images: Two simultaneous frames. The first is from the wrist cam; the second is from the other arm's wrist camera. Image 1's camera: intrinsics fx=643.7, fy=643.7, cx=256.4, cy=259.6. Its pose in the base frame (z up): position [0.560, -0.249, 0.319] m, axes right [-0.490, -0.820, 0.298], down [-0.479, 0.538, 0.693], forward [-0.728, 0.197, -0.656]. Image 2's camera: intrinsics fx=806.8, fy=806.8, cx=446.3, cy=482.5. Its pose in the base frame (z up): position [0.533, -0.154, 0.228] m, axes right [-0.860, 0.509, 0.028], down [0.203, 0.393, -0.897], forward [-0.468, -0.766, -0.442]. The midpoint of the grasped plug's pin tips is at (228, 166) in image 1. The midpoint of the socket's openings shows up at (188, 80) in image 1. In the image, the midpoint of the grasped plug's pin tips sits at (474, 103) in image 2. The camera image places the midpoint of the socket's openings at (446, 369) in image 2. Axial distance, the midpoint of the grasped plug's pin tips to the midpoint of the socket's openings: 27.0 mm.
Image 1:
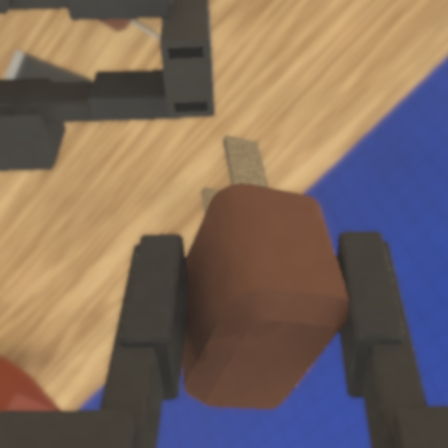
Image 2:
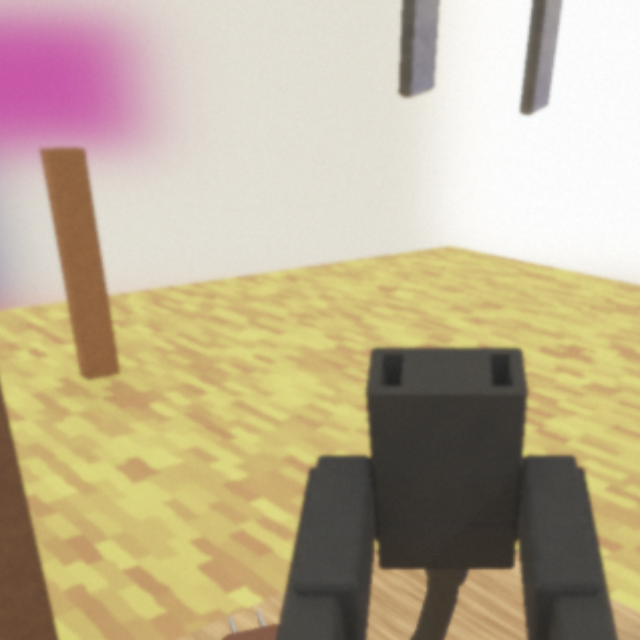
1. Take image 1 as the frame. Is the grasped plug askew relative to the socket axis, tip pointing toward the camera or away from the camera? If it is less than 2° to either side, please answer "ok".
Toward
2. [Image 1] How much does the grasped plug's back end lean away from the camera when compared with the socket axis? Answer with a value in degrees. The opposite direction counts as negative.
4
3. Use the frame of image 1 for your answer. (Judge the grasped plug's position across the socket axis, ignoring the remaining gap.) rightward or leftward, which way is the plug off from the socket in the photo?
rightward
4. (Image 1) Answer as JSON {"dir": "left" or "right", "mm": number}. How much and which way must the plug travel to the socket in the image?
{"dir": "left", "mm": 7.4}
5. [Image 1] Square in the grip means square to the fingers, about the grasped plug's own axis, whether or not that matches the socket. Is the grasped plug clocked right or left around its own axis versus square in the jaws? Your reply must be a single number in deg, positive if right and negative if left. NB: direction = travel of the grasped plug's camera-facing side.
22
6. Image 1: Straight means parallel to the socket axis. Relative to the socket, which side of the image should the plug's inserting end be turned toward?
Right
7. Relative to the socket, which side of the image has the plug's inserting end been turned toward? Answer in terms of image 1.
Left
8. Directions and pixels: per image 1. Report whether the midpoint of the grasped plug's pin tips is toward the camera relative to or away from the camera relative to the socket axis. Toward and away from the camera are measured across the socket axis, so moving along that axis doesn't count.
Away
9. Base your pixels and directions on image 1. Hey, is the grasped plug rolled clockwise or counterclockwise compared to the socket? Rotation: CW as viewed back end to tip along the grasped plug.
Clockwise
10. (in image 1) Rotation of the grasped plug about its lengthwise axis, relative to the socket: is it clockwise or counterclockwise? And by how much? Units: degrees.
Clockwise, 22°
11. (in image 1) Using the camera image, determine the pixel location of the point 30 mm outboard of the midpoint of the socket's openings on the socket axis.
(187, 166)
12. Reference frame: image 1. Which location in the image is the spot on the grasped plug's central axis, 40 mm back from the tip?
(262, 345)
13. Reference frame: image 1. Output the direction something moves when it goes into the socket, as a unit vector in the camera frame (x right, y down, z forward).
[-0.07, -0.71, 0.70]
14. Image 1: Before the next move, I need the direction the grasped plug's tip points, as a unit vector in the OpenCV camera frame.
[-0.16, -0.75, 0.64]
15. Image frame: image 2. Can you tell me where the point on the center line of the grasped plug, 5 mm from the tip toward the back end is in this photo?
(478, 48)
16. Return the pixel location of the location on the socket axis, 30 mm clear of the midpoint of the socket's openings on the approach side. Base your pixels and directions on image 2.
(446, 90)
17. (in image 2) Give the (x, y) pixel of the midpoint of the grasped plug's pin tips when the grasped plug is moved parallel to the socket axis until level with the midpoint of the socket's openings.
(469, 338)
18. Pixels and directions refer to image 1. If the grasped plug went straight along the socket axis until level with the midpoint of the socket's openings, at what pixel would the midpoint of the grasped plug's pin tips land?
(223, 90)
